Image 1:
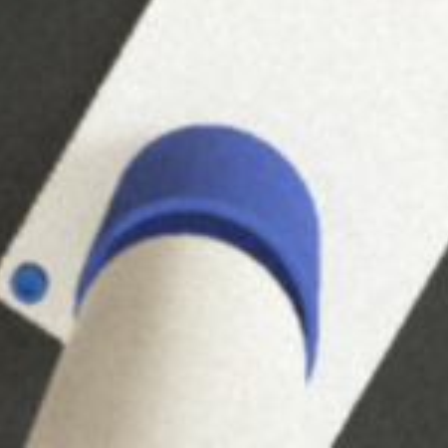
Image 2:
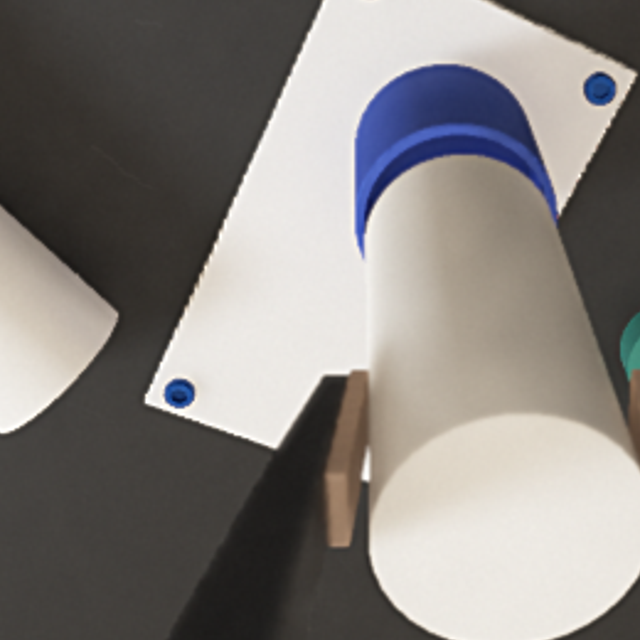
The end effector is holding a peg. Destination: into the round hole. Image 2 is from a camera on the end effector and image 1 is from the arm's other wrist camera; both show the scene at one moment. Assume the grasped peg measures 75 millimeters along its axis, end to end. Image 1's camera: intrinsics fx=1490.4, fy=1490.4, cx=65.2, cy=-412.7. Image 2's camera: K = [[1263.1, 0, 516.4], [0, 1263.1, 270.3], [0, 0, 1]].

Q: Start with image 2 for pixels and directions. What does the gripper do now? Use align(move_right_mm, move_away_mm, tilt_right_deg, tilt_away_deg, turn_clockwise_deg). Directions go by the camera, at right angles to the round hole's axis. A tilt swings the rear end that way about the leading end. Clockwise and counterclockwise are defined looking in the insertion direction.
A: align(0.0, 0.0, 0, 0, 0)
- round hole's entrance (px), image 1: (194, 323)
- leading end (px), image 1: (188, 352)
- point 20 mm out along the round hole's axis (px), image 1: (180, 392)
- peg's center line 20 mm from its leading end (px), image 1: (172, 428)
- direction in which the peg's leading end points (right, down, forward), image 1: [0.17, 0.05, 0.98]
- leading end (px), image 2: (461, 244)
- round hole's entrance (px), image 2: (457, 222)
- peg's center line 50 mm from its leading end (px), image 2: (491, 410)
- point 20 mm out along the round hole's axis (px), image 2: (466, 274)
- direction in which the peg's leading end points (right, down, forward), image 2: [-0.11, -0.43, 0.89]
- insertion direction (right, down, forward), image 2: [-0.11, -0.43, 0.90]
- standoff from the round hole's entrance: 9 mm
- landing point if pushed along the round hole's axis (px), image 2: (457, 222)
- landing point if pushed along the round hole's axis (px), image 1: (194, 323)
